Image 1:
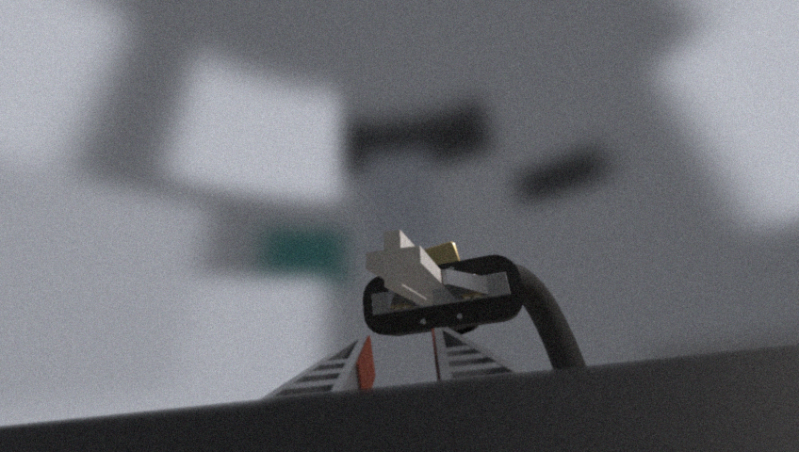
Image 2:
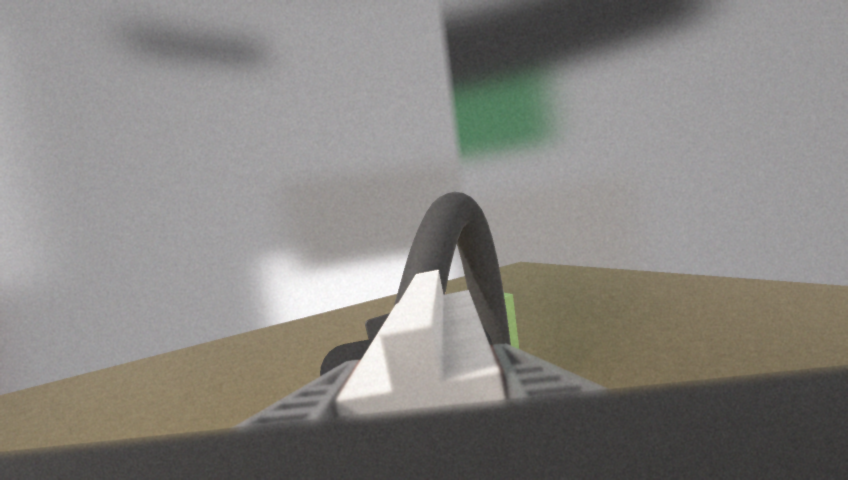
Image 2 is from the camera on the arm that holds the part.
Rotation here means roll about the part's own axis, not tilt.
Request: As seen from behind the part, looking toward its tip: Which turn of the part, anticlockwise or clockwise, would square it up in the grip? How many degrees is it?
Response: 4° clockwise
